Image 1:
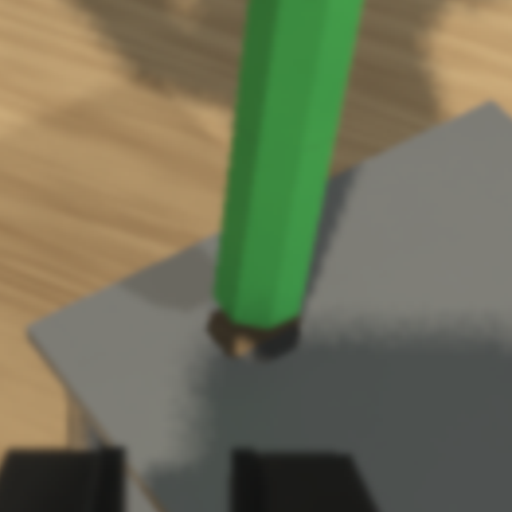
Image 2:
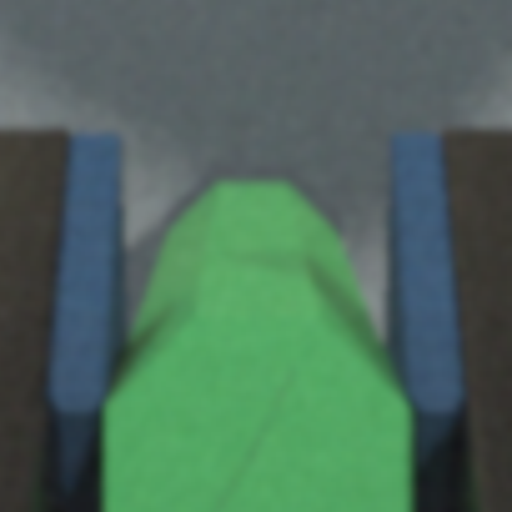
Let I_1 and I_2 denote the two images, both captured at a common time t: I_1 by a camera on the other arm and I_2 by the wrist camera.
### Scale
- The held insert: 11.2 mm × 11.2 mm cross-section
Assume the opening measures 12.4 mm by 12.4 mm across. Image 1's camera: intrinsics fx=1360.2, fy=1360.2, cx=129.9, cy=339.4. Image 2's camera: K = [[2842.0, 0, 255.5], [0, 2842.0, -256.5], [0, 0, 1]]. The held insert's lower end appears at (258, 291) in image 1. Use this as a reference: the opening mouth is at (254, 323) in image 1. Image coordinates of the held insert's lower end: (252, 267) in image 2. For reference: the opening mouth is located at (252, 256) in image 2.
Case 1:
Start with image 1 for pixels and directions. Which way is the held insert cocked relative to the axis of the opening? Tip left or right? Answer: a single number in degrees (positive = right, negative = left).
0

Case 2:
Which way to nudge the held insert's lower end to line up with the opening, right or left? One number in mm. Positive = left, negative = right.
-0.2

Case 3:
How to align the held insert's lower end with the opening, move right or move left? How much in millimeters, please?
Right, 0.2 mm

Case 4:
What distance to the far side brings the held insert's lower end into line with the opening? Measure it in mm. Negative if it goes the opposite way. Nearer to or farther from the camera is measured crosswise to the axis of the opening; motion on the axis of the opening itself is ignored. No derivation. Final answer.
-0.2
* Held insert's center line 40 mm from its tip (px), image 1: (297, 50)
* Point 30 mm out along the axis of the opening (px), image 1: (281, 163)
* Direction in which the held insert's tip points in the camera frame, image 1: [-0.03, 0.60, 0.80]
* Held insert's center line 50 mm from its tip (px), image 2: (254, 358)
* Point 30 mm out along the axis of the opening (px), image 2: (251, 299)
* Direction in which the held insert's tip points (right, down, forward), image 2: [0.00, 0.09, 1.00]
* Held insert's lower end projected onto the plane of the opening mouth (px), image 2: (252, 259)
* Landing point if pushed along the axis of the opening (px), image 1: (253, 322)

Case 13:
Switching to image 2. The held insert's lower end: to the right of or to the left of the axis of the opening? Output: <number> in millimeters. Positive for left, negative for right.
0.0
